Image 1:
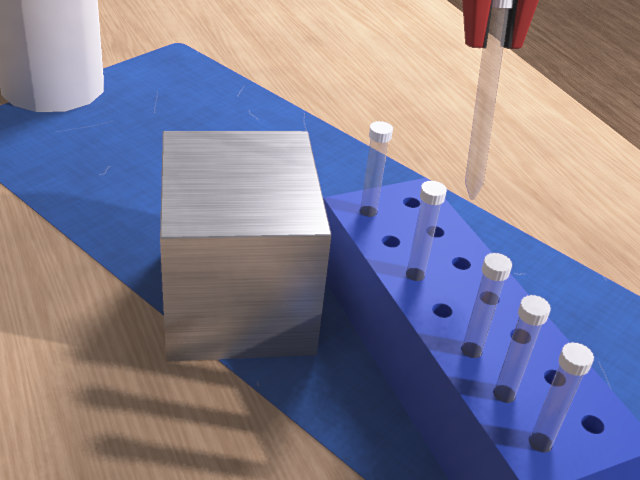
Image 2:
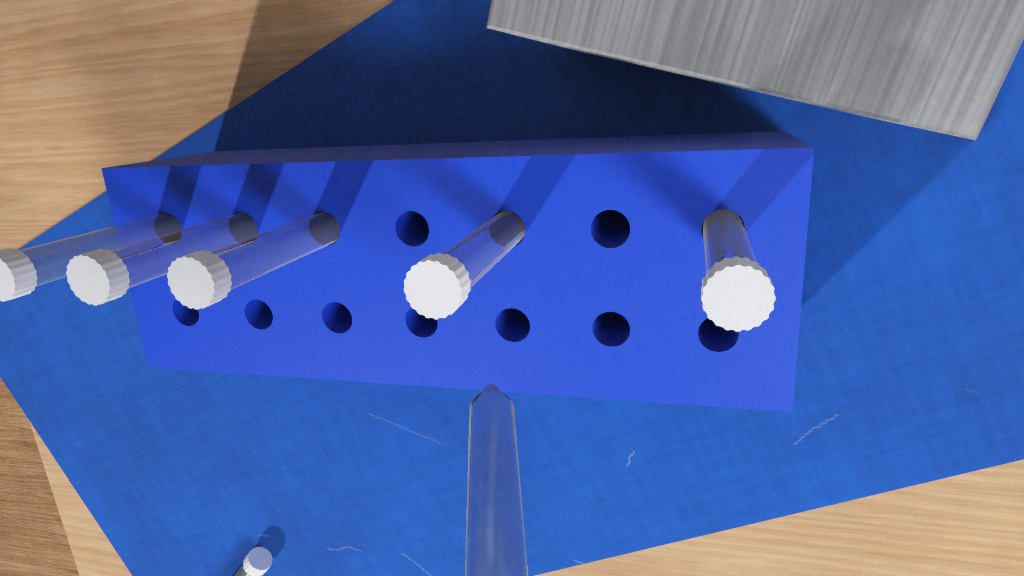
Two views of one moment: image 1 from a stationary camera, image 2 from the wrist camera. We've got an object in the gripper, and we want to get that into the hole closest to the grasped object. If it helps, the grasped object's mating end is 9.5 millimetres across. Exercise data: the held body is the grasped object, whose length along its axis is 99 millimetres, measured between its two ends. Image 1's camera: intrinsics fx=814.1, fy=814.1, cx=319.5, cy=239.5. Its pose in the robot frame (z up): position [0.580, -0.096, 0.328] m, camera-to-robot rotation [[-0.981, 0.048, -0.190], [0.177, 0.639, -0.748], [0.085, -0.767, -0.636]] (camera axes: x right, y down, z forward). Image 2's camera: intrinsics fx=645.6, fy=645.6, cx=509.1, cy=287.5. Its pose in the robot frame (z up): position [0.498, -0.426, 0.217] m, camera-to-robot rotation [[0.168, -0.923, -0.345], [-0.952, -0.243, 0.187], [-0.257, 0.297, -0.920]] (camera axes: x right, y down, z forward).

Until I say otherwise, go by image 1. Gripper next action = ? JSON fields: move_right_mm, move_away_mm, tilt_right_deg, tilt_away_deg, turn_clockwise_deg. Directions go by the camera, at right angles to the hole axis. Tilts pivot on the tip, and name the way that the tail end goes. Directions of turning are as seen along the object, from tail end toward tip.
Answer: {"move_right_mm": 2.8, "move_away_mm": -4.3, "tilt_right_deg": 6, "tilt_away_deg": -17, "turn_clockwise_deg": 0}

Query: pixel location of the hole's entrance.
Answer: (461, 263)

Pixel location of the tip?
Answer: (472, 199)

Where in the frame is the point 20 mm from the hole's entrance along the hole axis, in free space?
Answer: (468, 234)

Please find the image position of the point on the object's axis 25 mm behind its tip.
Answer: (478, 150)

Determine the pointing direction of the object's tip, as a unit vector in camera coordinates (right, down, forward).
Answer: [-0.06, 0.93, 0.37]

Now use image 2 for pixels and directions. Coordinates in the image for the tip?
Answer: (491, 388)

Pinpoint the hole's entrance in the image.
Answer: (512, 325)

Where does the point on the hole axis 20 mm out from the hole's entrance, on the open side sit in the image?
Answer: (492, 352)

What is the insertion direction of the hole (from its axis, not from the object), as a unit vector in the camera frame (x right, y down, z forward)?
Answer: [0.26, -0.30, 0.92]

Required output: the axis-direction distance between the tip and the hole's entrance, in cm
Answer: 3.86

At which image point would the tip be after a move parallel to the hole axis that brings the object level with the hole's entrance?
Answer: (530, 327)

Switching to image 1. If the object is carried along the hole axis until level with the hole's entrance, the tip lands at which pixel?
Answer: (457, 257)

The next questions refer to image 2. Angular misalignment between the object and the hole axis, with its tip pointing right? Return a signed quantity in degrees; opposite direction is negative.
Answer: -17.2

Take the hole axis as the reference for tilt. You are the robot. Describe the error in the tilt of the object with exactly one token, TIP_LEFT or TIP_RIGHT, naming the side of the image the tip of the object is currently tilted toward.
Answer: TIP_LEFT
